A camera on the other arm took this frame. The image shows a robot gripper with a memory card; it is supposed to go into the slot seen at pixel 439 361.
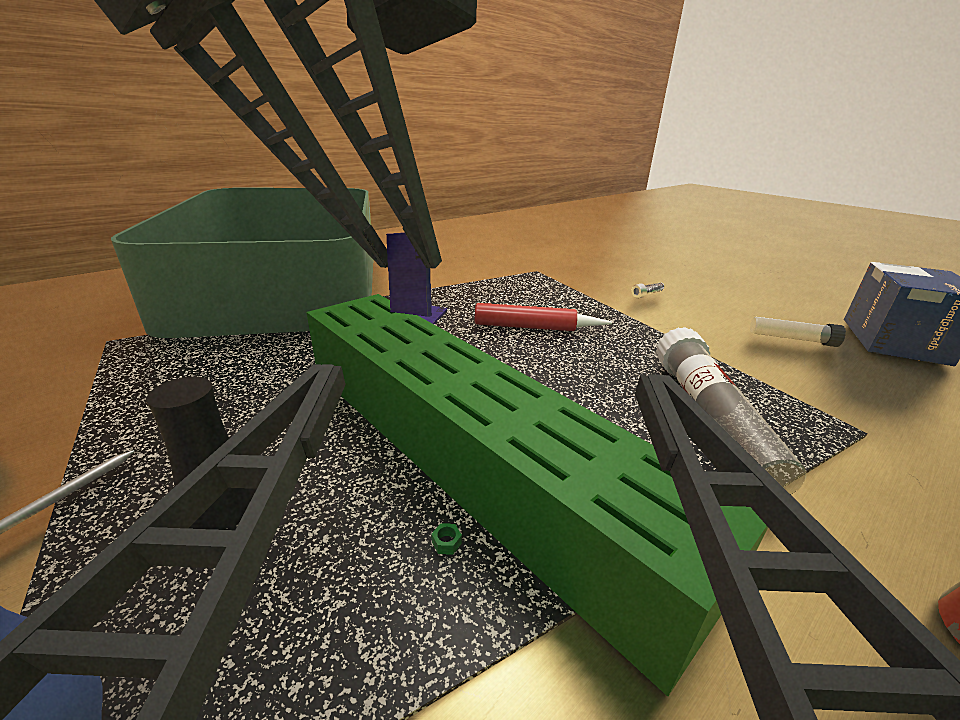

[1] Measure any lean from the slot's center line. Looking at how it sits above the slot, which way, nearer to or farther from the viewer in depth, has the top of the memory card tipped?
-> Away from the viewer

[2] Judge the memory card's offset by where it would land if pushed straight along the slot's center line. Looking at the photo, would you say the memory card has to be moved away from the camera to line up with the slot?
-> Yes

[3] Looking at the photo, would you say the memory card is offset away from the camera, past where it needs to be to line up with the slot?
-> No

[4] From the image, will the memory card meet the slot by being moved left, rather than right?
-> No

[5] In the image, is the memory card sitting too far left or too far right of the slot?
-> Left
